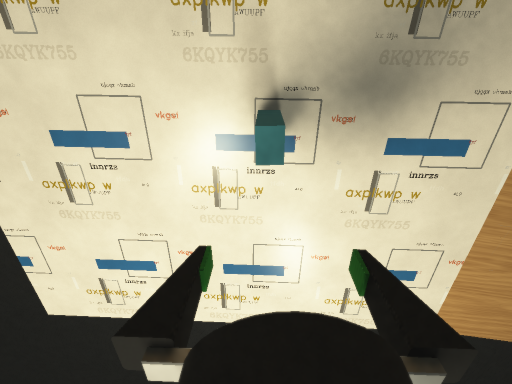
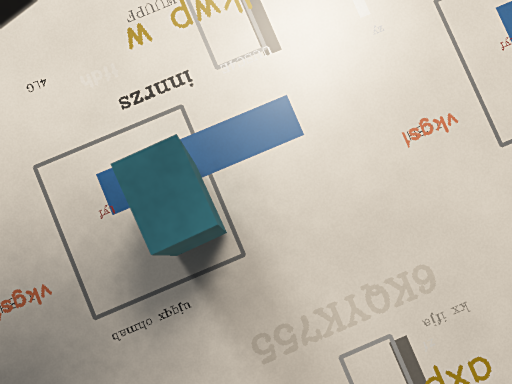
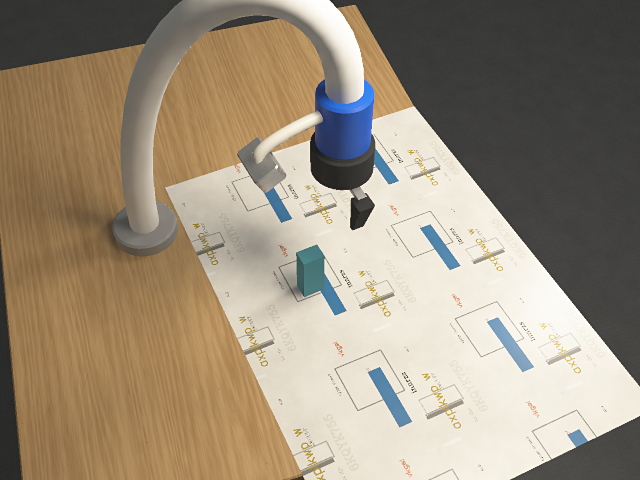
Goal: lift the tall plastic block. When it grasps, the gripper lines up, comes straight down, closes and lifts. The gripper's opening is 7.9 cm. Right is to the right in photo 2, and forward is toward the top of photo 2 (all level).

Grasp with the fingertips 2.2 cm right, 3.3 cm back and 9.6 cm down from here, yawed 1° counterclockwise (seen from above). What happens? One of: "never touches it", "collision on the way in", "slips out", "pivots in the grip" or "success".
success
